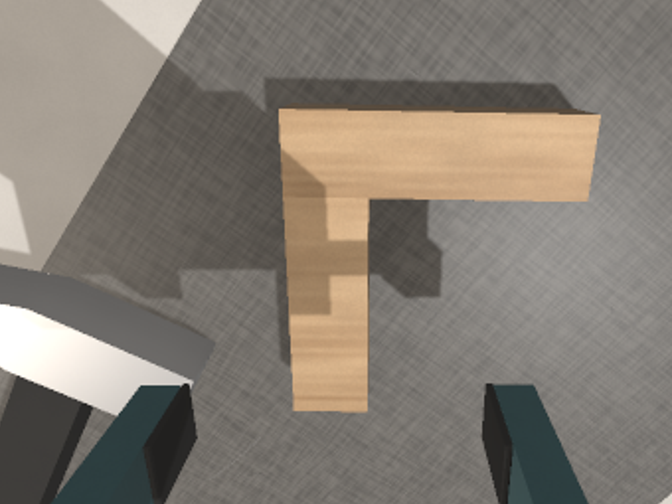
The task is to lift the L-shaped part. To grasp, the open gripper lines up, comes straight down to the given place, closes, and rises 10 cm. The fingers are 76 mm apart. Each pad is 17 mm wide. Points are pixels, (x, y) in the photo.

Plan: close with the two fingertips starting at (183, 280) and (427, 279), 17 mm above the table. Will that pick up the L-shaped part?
Yes.
